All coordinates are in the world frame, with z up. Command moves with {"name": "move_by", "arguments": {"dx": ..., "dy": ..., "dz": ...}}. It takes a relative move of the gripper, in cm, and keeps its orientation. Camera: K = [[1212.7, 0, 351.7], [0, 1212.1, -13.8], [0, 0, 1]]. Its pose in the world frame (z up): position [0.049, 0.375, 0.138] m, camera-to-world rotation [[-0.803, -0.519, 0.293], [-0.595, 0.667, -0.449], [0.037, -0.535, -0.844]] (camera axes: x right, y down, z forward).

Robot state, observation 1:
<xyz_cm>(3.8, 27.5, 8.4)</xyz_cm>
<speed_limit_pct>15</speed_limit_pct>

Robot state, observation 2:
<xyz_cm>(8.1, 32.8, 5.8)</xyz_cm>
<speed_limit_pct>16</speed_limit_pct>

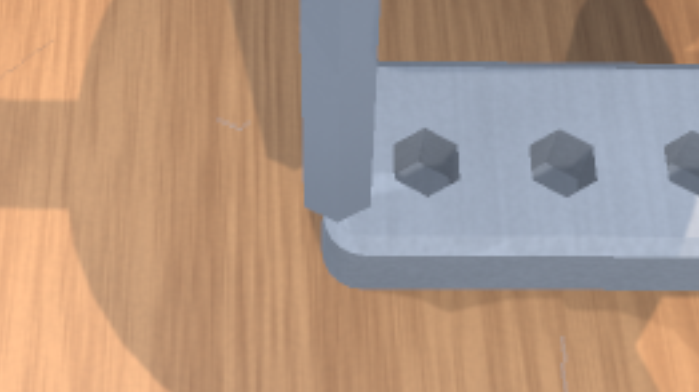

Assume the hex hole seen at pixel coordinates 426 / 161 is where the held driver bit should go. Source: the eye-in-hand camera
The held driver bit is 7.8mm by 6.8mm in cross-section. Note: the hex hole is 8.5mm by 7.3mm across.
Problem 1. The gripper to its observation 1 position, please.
{"name": "move_by", "arguments": {"dx": -4.3, "dy": -5.3, "dz": 2.6}}
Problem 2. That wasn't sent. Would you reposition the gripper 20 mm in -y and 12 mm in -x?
{"name": "move_by", "arguments": {"dx": -1.2, "dy": -2.0, "dz": 0.0}}
